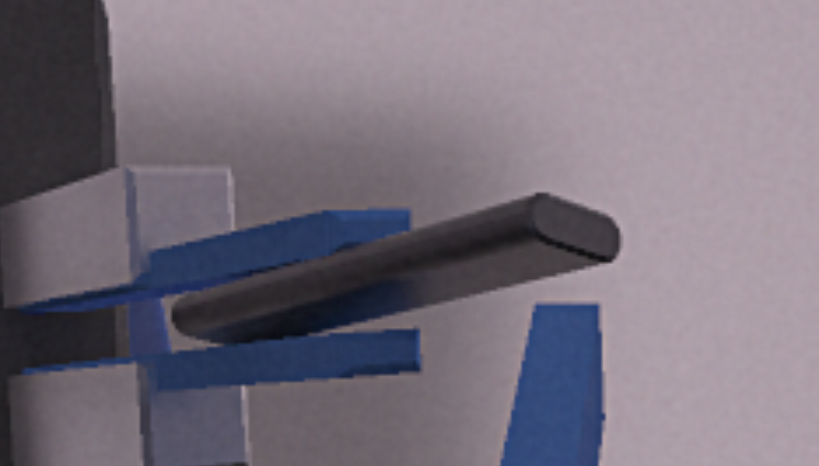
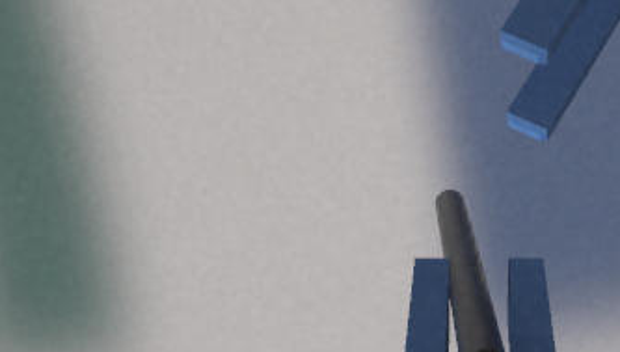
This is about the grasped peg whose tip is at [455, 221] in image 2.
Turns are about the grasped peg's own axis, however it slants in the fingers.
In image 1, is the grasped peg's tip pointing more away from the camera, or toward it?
Toward

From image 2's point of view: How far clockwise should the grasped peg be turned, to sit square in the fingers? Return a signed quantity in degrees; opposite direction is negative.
+15.7

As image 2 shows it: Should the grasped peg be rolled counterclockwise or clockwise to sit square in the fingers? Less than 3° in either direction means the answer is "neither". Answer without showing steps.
Clockwise
